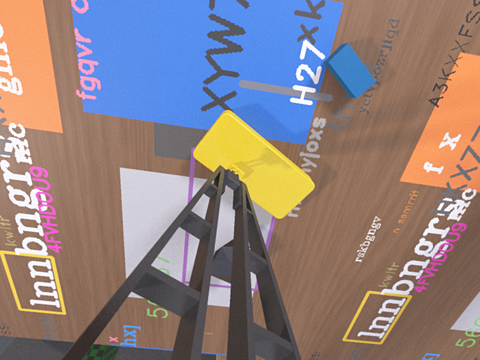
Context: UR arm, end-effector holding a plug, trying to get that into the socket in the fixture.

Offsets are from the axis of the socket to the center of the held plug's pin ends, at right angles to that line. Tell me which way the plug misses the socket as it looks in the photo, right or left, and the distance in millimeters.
Left, 2.6 millimeters
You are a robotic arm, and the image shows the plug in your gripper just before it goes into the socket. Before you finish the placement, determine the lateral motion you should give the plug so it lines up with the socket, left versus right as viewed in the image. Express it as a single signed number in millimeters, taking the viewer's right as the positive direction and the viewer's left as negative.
+2.6 mm
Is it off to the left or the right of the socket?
left
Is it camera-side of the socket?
Yes.
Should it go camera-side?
No.
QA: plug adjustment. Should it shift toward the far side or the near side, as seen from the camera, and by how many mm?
Far side, 1.9 mm
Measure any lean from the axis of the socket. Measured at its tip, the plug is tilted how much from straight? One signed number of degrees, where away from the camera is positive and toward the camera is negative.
+7°
